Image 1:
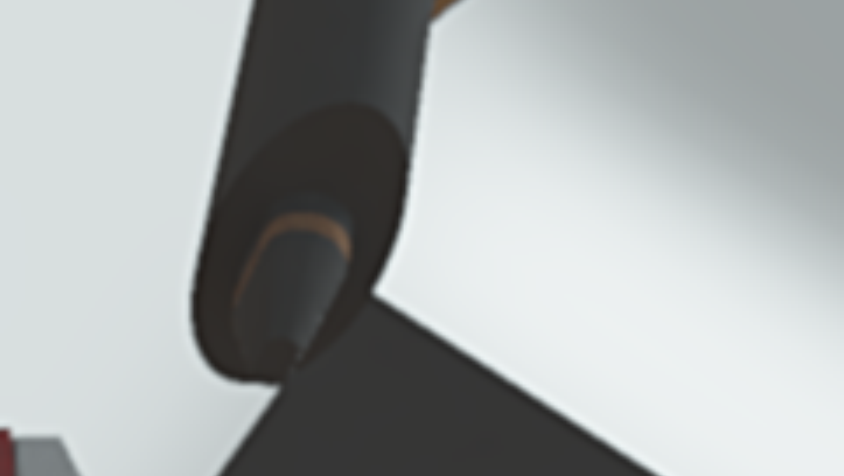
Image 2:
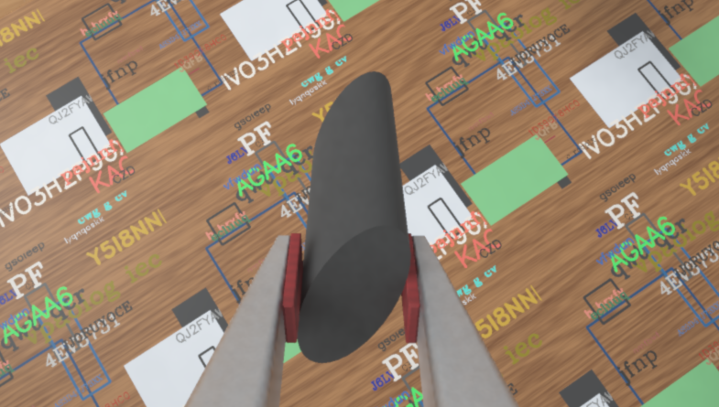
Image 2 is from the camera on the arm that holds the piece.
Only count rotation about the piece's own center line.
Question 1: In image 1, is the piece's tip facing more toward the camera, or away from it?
Toward

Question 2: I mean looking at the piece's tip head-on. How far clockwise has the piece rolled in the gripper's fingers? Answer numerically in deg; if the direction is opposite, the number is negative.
-22

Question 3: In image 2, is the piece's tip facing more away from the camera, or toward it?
Away
